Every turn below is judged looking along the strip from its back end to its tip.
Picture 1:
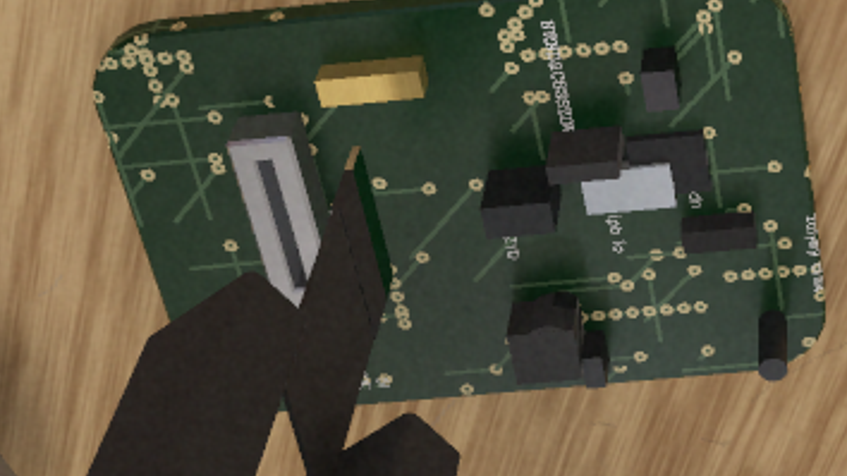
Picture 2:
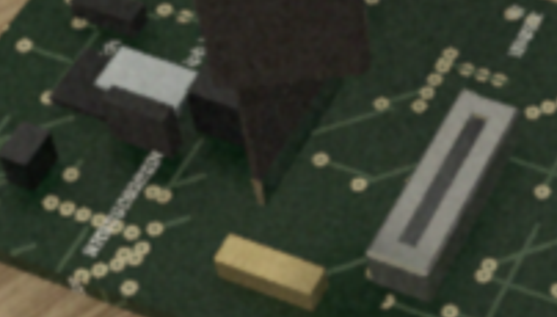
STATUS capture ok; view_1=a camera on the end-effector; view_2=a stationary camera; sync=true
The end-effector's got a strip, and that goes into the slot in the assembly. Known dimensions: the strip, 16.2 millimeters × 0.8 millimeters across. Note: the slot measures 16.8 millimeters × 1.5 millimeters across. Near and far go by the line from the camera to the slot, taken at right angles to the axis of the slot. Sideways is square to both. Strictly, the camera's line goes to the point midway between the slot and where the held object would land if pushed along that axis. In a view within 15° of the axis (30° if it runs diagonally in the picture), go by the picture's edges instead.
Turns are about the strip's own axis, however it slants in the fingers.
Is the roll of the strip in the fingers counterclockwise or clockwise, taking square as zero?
Clockwise
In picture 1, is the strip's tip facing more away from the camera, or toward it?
Away
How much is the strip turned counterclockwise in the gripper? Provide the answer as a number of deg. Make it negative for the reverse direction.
-31
